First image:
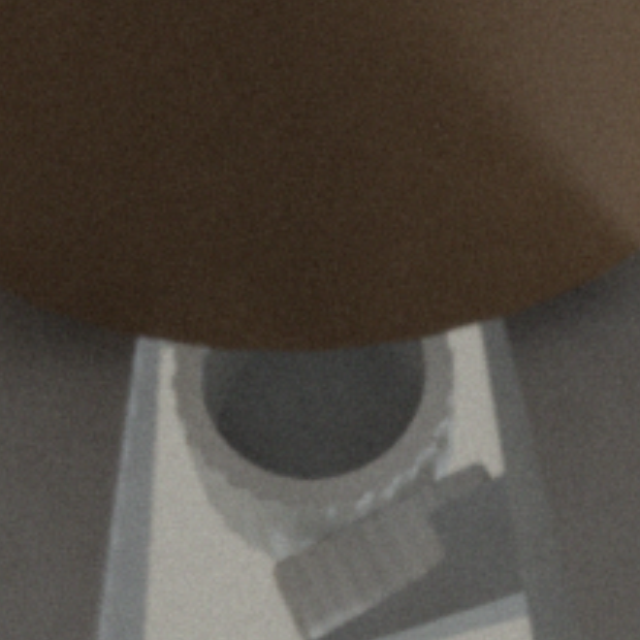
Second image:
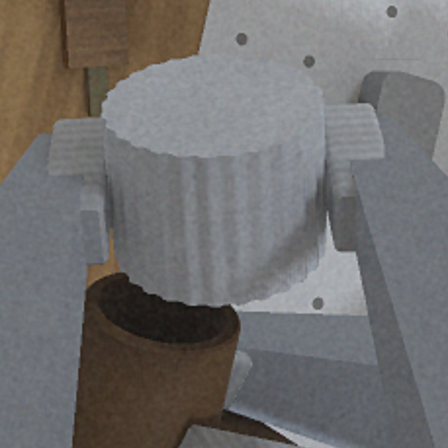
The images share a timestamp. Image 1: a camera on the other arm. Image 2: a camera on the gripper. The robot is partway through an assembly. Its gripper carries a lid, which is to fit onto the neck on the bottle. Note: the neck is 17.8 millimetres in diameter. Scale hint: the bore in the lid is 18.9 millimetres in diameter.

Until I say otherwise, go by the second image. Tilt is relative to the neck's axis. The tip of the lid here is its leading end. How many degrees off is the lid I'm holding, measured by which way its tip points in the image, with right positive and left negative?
13°
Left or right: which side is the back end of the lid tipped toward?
Left
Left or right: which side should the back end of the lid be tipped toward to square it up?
Right
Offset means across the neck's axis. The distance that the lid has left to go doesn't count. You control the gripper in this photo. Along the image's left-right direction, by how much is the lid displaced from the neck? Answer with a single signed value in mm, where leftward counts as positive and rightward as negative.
-4.7 mm
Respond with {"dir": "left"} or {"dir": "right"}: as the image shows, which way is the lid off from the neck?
{"dir": "right"}
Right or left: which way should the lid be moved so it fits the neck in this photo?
left
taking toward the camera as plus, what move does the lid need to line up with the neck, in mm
+3.7 mm
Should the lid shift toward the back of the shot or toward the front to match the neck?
Toward the front
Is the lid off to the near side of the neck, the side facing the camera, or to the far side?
far
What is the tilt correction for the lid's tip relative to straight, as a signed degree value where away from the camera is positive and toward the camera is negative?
-10°
